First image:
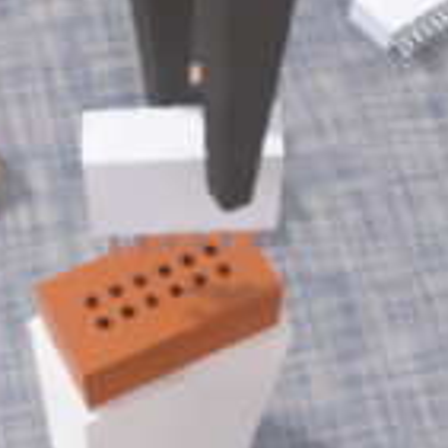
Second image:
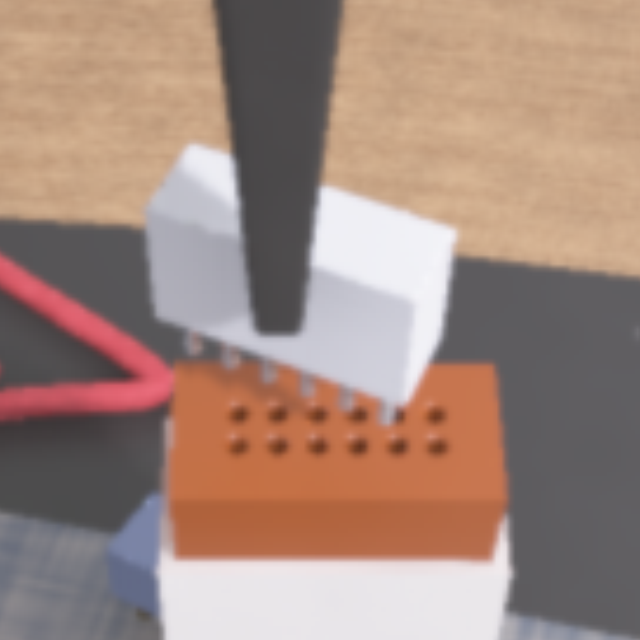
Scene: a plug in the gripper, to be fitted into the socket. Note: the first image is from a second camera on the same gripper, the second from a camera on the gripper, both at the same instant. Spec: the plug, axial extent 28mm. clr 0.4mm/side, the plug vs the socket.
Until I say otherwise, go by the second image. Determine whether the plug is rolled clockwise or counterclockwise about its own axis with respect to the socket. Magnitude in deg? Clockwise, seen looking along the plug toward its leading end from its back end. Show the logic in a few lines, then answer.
Across its leading end, its midline runs from [202, 334] to [393, 403]
Matched to the socket, that would run from [191, 368] to [400, 368]
So it's rolled about 25° clockwise
Answer: clockwise, 25 deg
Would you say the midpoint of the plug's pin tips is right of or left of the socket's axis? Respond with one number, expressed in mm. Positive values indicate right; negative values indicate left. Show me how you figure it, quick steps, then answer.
Leading end at [296, 368], socket at [336, 428]
Gap along the axis ≈ 12.7 mm
Pushed straight in, it lands at [295, 429]
Its miss has a component of 41.4 px left
Scale that way ≈ 7.81 px/mm
Offset = 41.4 / 7.81 = 5.3 mm
Answer: -5.3
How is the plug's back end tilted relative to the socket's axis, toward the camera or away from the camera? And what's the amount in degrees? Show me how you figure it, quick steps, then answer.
If it were straight, the plug would be seen about 39° from end-on
It's seen about 37° from end-on
Its back end leans 39 - 37 = 2° toward the camera, so its leading end points away from the camera
Answer: toward, 2 deg
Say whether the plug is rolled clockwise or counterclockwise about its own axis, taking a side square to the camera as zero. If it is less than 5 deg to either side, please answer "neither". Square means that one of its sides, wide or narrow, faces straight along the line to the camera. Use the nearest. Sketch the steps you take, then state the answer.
Across its leading end, its midline runs from [202, 334] to [393, 403]
Square to the camera, that would run from [191, 366] to [401, 370]
So it's rolled about 24° clockwise
Answer: clockwise
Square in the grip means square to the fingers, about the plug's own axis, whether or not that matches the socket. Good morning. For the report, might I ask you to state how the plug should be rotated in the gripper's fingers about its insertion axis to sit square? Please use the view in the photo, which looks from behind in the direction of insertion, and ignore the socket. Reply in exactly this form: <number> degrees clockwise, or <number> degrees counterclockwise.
25 degrees counterclockwise
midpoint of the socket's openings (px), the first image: [158, 284]
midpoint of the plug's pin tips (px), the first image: [183, 235]
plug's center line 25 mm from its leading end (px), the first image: [182, 142]
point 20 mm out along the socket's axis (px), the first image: [157, 223]
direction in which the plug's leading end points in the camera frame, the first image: [0.00, 0.43, 0.90]
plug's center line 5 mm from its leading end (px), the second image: [296, 343]
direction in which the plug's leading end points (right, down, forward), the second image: [0.00, 0.43, 0.90]
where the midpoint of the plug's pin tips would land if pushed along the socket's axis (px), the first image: [183, 273]
